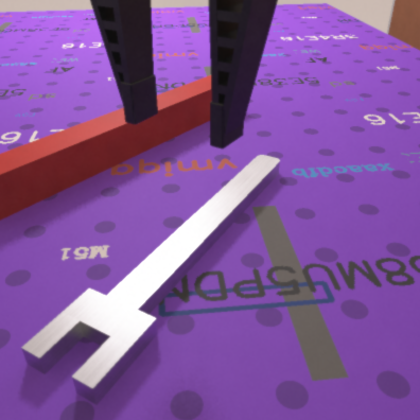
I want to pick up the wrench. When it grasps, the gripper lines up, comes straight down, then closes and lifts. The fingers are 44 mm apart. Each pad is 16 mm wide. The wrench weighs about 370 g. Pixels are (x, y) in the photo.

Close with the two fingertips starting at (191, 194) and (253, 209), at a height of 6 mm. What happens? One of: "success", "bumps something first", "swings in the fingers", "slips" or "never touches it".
success
